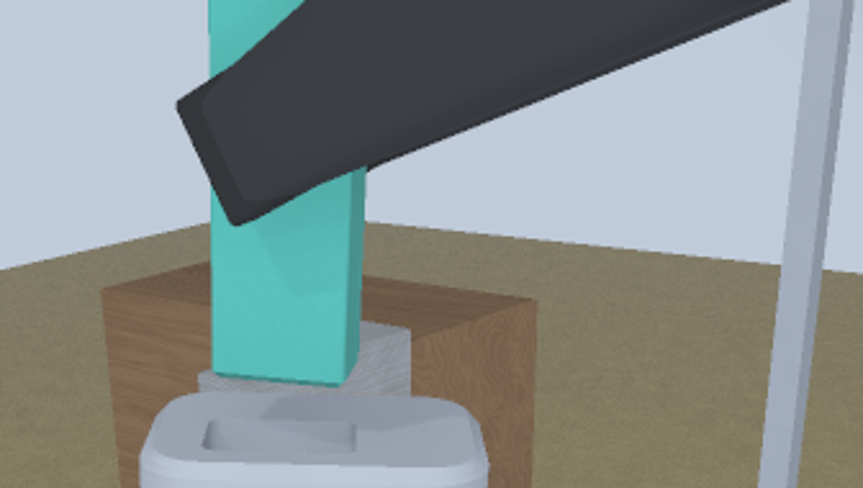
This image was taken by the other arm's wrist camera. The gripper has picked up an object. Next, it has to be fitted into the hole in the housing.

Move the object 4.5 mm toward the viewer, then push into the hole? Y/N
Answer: No. Swing the object's back end 2.6° away from the viewer, pivoting on its tip. Roll it 11.0° anticlockwise, as seen from its back end. Then make that move, and guide it straight in.
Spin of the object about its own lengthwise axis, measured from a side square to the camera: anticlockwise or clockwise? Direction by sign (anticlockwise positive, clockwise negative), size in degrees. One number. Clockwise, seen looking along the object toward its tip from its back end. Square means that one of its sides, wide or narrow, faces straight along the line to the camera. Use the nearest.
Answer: -13.4
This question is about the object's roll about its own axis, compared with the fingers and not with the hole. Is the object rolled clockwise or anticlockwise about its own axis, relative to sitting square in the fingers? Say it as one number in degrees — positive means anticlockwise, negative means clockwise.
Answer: 13.2
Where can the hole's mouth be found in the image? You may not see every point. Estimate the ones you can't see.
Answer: (280, 435)
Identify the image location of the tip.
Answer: (286, 372)
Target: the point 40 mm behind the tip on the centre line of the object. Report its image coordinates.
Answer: (291, 61)
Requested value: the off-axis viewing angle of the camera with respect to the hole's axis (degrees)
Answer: 71.0°
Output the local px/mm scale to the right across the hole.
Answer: 7.3
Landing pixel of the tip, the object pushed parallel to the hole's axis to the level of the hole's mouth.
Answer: (285, 425)
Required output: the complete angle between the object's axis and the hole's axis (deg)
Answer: 2.6°
